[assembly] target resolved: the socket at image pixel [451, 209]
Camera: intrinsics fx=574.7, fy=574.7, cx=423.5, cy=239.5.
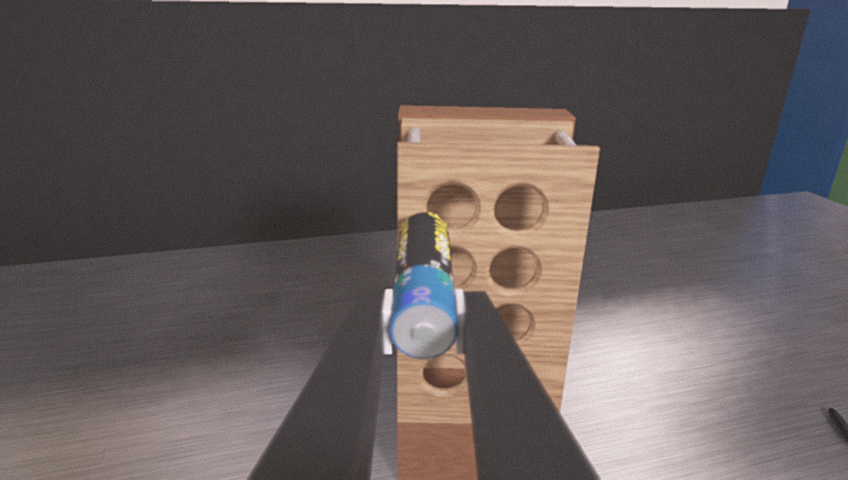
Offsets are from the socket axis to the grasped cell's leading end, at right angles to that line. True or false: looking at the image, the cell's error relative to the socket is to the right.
False
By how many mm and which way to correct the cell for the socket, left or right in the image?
10.7 mm right
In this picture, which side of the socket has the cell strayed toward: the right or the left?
It has strayed toward the left.
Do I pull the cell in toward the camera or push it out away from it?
Pull it in toward the camera, 5.2 mm.
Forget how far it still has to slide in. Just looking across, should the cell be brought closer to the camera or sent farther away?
closer
